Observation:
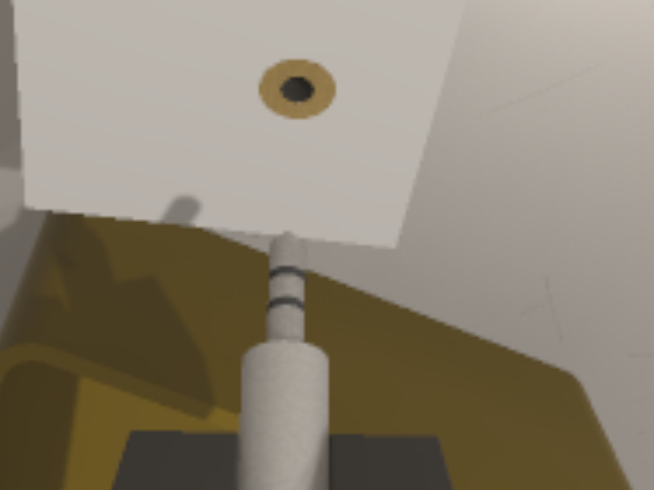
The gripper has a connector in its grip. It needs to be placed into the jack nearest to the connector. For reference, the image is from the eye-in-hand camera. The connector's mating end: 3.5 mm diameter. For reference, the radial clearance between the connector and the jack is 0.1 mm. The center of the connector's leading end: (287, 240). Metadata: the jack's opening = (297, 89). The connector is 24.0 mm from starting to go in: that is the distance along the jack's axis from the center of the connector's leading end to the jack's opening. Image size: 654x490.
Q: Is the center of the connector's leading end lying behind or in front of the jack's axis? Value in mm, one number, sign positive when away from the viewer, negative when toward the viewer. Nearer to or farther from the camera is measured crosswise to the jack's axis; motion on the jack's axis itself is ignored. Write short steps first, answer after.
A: Tip at (287, 240), jack at (297, 89)
Gap along the axis ≈ 24.0 mm
Pushed straight in, it lands at (295, 75)
Its miss has a component of 14.3 px toward the viewer
Scale that way ≈ 7.13 px/mm
Offset = 14.3 / 7.13 = 2.0 mm
Answer: -2.0
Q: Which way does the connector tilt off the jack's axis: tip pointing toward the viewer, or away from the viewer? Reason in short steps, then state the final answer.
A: If it were straight, the connector would be seen about 48° from end-on
It's seen about 54° from end-on
Its back end leans 54 - 48 = 6° away from the viewer, so its tip points toward the viewer
Answer: toward
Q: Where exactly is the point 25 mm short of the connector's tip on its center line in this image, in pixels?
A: (283, 468)
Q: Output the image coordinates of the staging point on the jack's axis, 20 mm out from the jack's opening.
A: (291, 224)
